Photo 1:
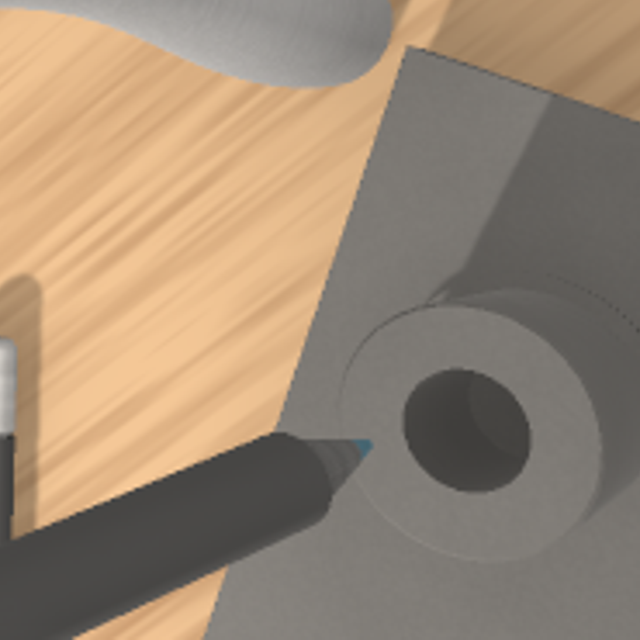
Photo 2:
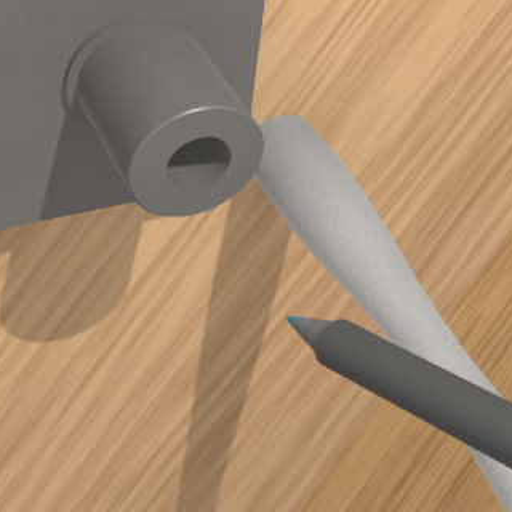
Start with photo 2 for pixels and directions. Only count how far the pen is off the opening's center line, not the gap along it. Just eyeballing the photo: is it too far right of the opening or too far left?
It's too far left.
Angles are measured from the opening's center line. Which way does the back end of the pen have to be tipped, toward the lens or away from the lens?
Away from the lens
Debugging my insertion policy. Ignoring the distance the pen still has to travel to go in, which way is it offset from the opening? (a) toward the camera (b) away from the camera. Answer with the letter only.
b
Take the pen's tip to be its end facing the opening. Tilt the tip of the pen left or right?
Right
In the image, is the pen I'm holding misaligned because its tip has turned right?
No
